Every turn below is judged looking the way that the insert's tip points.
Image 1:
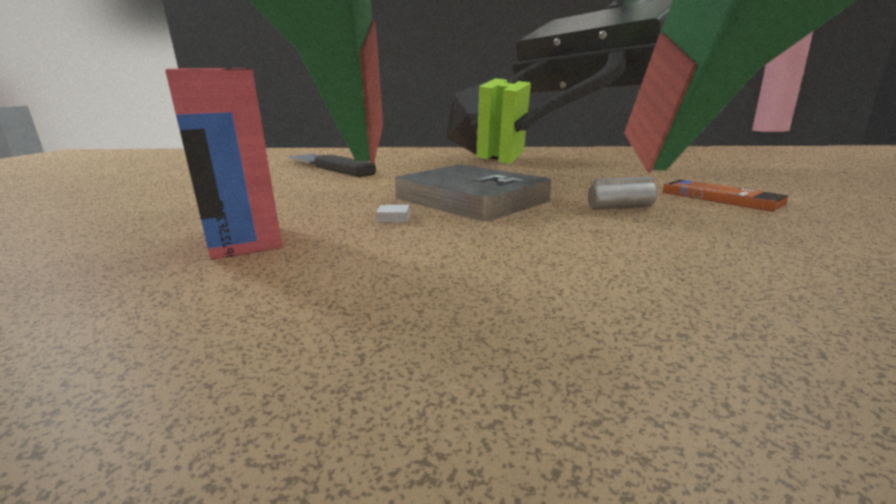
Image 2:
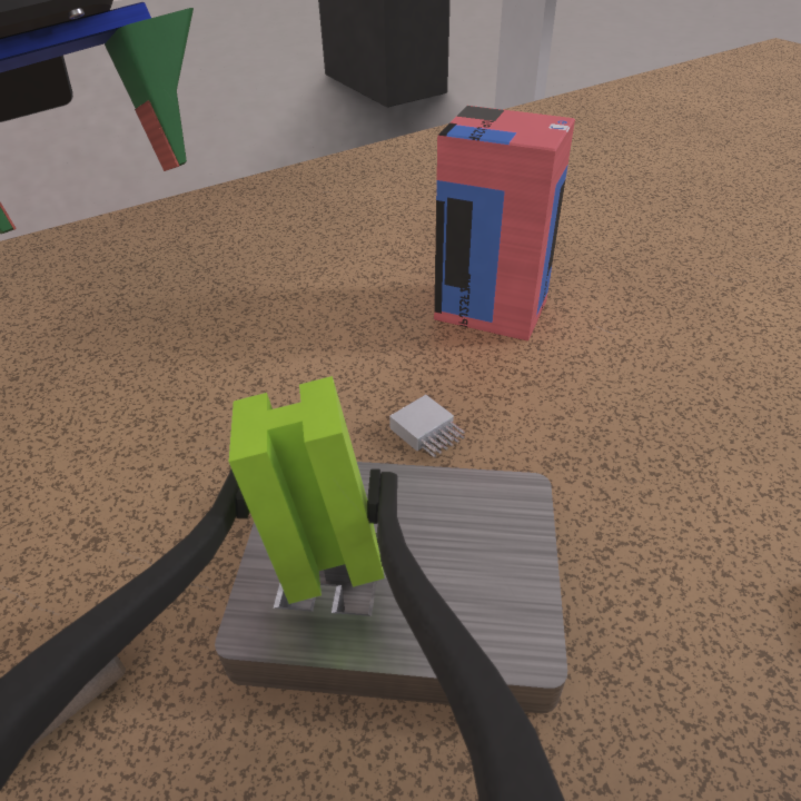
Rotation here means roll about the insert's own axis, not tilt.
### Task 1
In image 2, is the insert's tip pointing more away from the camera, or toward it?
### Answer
Away
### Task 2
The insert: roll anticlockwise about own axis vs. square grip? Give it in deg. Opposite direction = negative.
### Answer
11
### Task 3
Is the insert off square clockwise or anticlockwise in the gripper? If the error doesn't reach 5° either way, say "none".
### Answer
Anticlockwise
